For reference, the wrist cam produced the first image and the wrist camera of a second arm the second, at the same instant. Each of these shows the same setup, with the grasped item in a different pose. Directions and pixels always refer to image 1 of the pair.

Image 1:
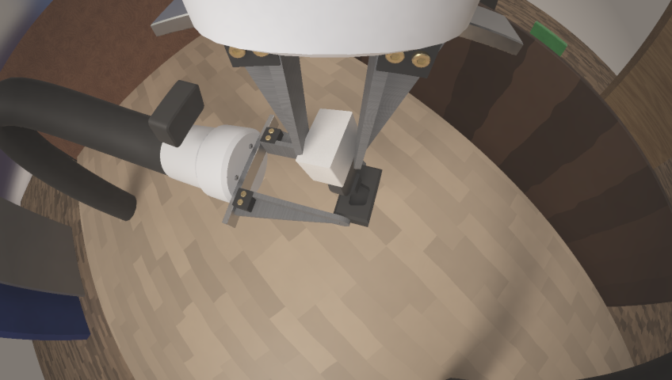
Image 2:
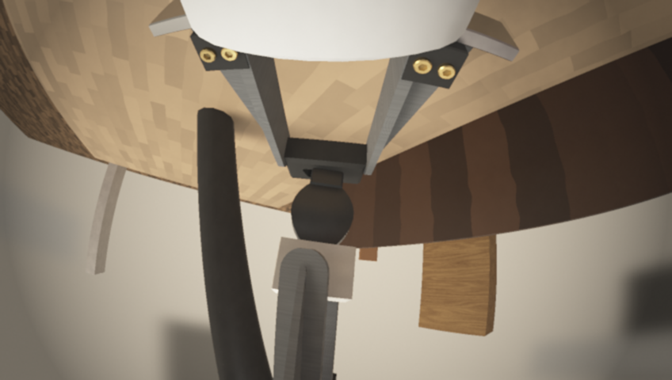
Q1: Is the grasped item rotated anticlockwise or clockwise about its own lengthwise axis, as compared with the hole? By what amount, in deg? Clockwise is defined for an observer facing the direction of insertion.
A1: 4° clockwise
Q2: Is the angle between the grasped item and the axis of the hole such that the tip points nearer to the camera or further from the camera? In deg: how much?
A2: 2° nearer
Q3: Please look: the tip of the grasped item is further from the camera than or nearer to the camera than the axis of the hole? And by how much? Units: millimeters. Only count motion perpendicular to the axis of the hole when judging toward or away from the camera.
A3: 7 mm further
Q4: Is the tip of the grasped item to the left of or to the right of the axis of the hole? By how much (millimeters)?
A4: 5 mm left
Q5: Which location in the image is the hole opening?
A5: (359, 194)

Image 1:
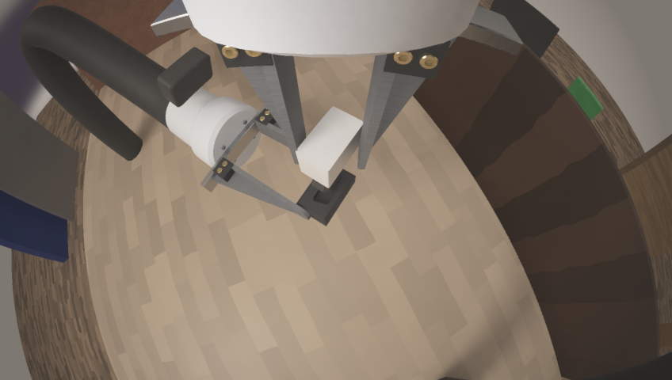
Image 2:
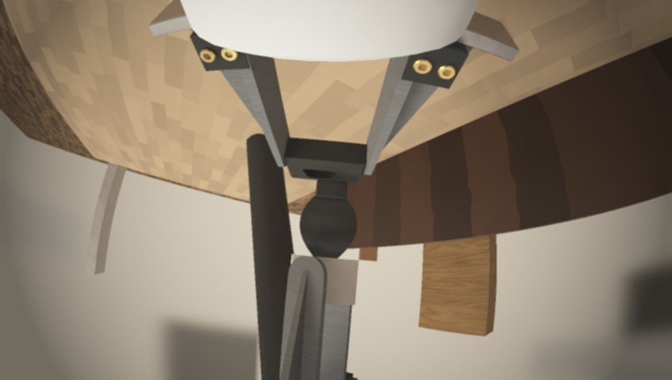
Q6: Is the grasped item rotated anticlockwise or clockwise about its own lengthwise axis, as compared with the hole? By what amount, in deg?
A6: 1° clockwise
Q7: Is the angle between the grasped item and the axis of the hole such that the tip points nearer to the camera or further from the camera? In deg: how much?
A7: 1° further
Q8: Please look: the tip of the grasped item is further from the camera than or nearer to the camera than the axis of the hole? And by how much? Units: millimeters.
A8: 6 mm further
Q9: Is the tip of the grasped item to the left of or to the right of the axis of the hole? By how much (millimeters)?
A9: 5 mm right
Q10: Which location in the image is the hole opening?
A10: (325, 193)

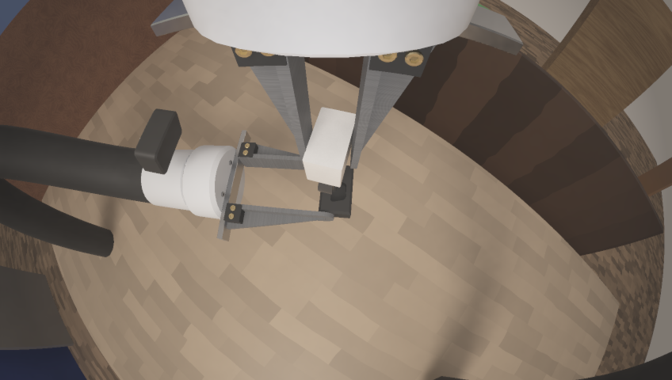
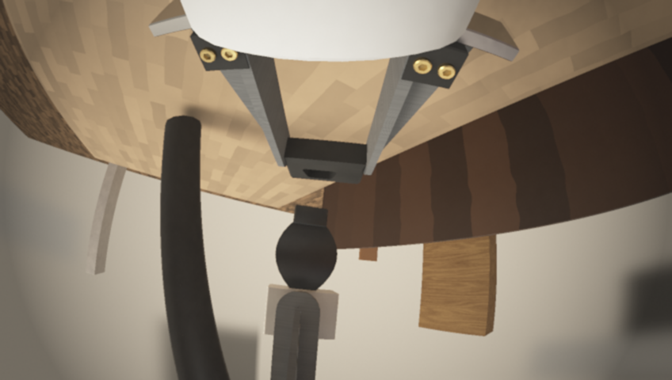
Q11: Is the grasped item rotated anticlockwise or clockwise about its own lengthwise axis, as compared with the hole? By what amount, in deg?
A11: 10° clockwise
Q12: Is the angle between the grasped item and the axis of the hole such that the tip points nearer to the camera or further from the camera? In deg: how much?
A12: 0°
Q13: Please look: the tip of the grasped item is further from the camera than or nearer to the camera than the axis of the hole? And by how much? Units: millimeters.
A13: 2 mm nearer
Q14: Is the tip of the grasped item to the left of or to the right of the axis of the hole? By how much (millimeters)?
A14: 7 mm left
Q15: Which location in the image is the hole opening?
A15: (338, 190)

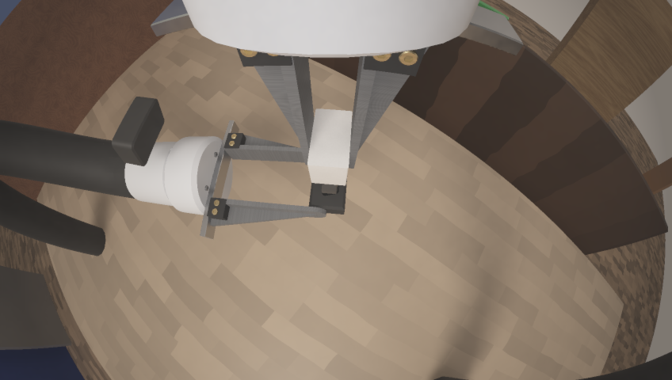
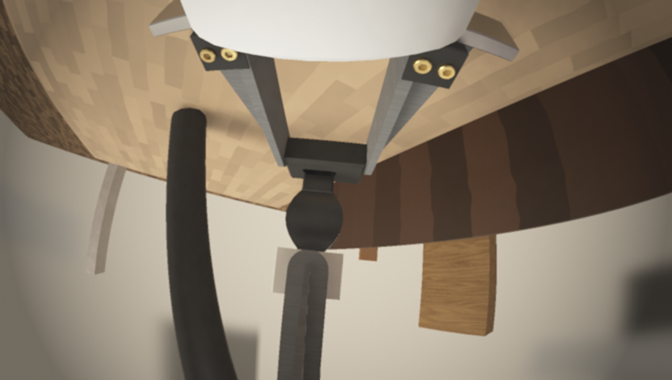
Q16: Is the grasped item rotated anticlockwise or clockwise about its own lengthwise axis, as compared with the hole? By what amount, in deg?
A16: 0°
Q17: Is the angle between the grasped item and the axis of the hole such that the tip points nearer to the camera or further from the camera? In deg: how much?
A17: 0°
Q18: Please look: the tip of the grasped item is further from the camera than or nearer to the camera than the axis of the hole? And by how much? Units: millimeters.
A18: 0 mm
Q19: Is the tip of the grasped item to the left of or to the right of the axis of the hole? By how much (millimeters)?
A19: 0 mm
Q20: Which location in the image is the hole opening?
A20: (331, 184)

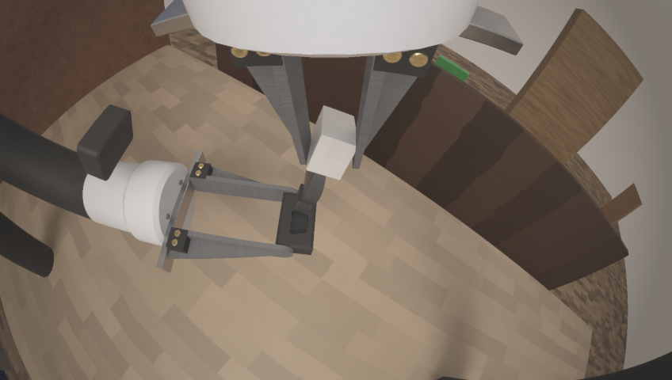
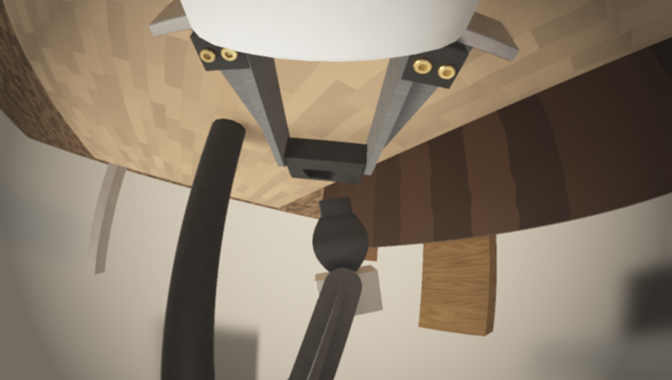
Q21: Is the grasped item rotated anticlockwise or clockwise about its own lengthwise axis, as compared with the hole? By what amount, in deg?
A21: 1° clockwise
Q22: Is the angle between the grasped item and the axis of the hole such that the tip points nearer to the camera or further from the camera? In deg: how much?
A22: 15° nearer
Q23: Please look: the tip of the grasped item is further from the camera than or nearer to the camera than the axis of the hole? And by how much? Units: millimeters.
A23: 10 mm further
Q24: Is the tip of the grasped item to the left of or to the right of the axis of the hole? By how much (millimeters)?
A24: 0 mm
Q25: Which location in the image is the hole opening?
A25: (299, 222)
